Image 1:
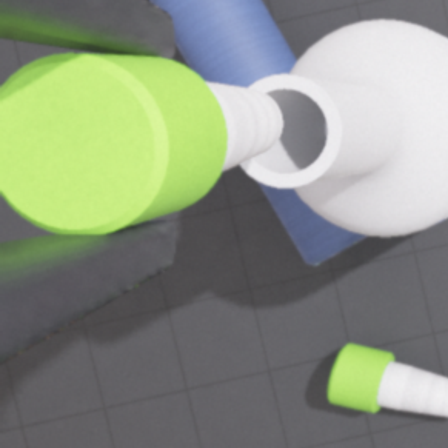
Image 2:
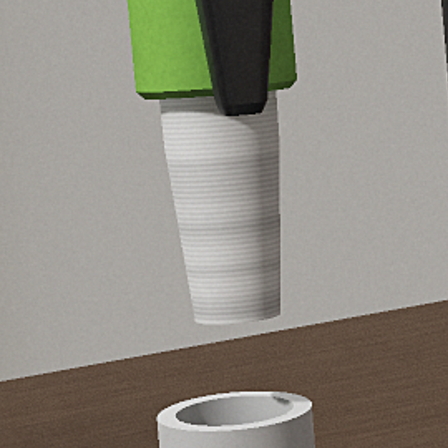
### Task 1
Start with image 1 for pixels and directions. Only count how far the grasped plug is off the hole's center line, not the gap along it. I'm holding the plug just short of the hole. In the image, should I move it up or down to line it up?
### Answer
down
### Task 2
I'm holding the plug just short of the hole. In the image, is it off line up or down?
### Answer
up
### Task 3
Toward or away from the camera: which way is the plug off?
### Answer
Away from the camera
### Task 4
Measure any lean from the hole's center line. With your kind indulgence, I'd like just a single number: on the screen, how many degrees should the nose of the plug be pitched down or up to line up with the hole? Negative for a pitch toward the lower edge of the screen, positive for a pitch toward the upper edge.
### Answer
-3°
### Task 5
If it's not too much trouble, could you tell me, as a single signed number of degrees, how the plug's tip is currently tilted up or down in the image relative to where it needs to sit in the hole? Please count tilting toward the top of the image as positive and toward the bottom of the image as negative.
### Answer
+3°
